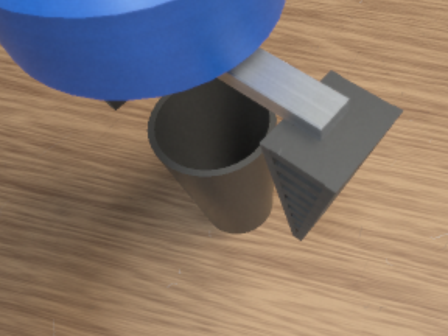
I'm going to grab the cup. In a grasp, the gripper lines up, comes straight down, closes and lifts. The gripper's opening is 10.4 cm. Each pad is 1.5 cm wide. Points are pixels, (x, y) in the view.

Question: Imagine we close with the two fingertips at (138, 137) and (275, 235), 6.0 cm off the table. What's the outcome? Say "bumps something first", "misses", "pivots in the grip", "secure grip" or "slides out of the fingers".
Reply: secure grip
